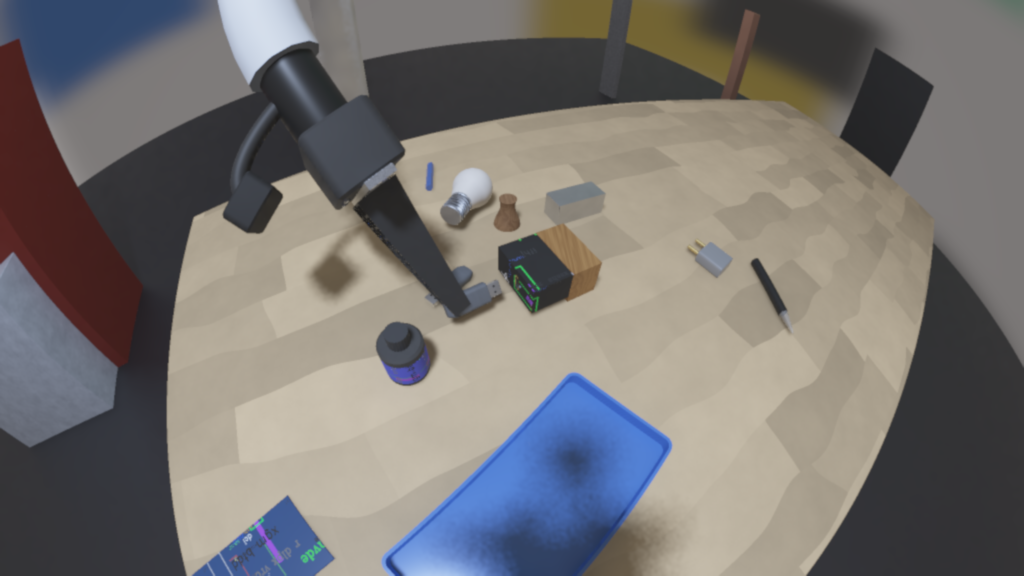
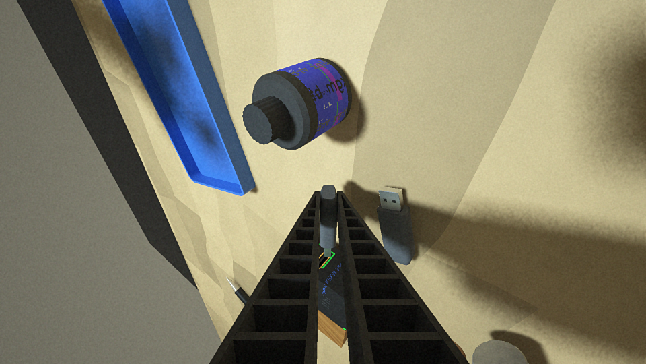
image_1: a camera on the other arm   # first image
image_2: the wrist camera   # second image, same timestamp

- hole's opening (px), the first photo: (517,282)
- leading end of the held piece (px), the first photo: (499,286)
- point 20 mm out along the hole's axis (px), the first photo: (496,290)
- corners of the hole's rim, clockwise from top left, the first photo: (515,275), (518,279), (518,289), (515,285)
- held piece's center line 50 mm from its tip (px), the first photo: (446,310)
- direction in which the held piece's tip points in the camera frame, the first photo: [0.83, -0.39, 0.39]
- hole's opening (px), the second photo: (322,260)
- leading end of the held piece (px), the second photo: (327,249)
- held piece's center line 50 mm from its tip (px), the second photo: (328,192)
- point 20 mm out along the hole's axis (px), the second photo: (323,242)
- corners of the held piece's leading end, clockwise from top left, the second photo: (324,242), (330,242), (331,256), (324,256)
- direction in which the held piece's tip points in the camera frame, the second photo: [0.00, 0.79, 0.61]
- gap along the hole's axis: 15.4 mm
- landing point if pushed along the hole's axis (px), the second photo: (326,262)
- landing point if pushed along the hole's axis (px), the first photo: (514,279)

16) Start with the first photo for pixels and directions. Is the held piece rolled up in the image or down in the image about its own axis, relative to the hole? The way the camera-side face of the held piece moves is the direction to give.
up

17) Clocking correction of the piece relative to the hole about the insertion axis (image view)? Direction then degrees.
CW 36 deg

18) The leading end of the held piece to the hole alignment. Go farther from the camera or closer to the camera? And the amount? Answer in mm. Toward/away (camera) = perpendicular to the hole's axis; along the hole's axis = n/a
closer, 2.3 mm

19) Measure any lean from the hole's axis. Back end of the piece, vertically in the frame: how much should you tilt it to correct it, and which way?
3°, up

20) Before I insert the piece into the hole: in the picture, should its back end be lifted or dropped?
Lifted

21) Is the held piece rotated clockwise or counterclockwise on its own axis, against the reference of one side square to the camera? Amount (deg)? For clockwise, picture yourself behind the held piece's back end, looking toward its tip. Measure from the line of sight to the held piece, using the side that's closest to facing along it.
Can't tell exactly from this view: somewhere between 30° clockwise and 4° counterclockwise. A closer look or another angle would help.

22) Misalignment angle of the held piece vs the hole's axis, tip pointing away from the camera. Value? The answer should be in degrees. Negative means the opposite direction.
2

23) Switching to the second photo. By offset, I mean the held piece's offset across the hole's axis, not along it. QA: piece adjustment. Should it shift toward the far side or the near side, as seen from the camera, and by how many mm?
Far side, 1.9 mm
